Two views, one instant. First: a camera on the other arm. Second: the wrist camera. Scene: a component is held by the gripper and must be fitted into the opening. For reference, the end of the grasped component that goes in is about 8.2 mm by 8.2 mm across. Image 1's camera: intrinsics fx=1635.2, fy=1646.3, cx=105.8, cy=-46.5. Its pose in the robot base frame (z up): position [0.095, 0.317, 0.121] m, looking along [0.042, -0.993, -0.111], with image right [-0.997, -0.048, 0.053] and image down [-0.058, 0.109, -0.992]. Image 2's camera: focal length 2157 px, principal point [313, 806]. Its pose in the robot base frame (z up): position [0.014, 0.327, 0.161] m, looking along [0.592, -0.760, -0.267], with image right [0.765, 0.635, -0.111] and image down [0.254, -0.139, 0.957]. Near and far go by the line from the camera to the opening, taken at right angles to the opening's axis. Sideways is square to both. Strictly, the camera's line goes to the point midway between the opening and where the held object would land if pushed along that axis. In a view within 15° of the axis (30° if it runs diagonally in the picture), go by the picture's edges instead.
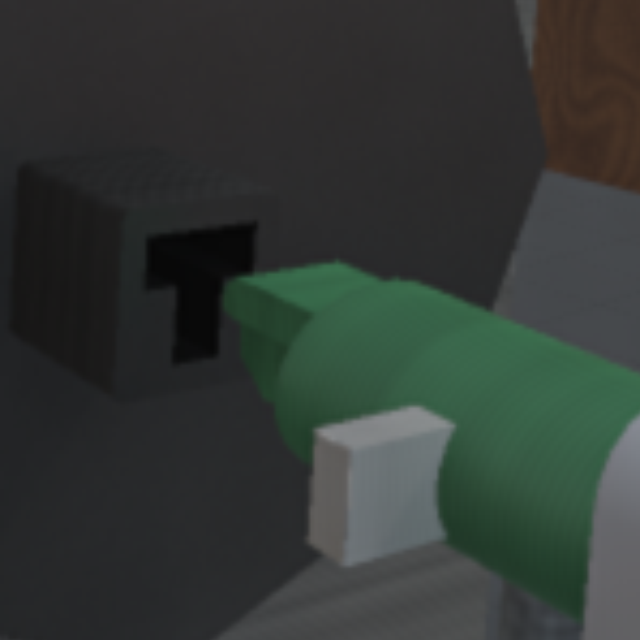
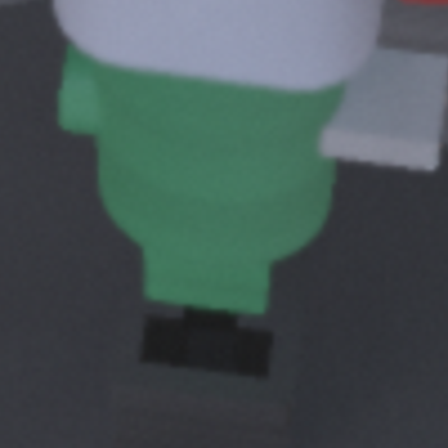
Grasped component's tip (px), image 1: [251, 315]
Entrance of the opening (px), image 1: [199, 295]
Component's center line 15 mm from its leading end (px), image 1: [412, 395]
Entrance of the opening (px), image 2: [211, 312]
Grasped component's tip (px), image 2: [211, 277]
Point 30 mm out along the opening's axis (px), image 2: [222, 67]
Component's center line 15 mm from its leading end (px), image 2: [216, 159]
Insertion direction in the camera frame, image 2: [-0.07, 0.26, 0.96]
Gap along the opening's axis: 5.6 mm
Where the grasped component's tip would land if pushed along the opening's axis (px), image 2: [209, 315]
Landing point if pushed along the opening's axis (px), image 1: [200, 290]
